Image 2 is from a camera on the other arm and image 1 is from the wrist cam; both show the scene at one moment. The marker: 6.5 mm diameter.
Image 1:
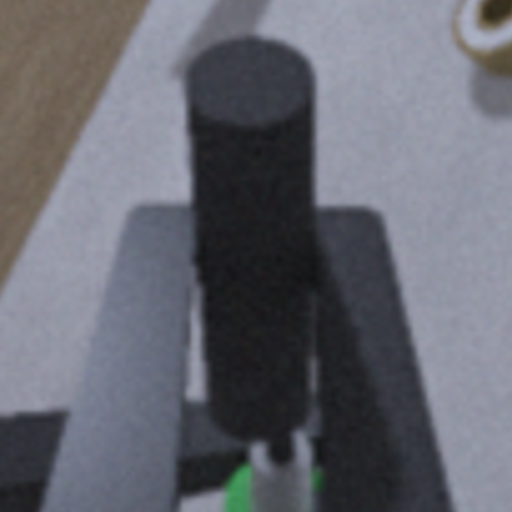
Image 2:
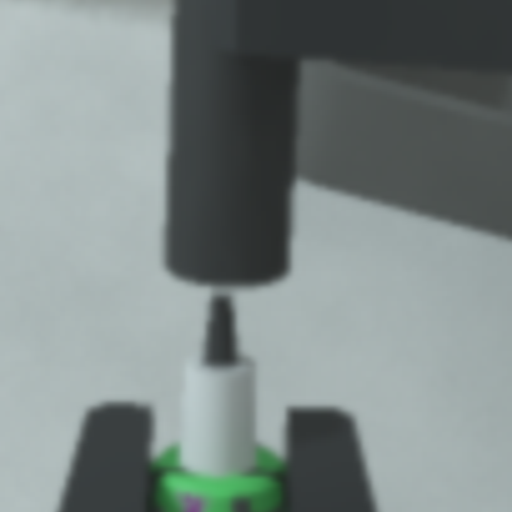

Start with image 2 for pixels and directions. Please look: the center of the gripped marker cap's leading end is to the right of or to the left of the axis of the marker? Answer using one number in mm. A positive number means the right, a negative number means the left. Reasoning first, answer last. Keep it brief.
Leading end at [226, 270], marker at [221, 296]
Gap along the axis ≈ 2.8 mm
Pushed straight on, it lands at [226, 303]
Its miss has a component of 4.4 px to the right
Scale that way ≈ 12.04 px/mm
Offset = 4.4 / 12.04 = 0.4 mm
Final answer: 0.4
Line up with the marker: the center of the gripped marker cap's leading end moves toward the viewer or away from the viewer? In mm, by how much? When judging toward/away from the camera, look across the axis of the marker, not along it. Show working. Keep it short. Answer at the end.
Image 2: leading end at [226, 270], marker at [221, 296]
Image 1: leading end at [259, 397], marker at [281, 414]
Let g be the gap along the axis, d the offset away from image 2's camera, and s the offset to the right in image 2
s ≈ 0.4 mm
In image 2 it looks 2.1 mm out along the axis: 0.96 g + 0.28 d = 2.1
In image 1 it looks -2.1 mm across the axis (right is positive): 1.0 d - 0.07 s = -2.1
Solving: g = 2.8 mm, d = -2.1 mm
Final answer: 2.1 mm away
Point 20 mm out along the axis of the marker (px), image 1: [284, 272]
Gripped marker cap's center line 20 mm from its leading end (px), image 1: [255, 255]
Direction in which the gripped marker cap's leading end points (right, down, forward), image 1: [0.01, 0.82, 0.57]
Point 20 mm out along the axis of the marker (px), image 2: [225, 59]
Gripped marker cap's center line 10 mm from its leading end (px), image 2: [231, 151]
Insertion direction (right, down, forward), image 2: [-0.02, 0.99, 0.13]
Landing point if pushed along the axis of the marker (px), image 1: [259, 416]
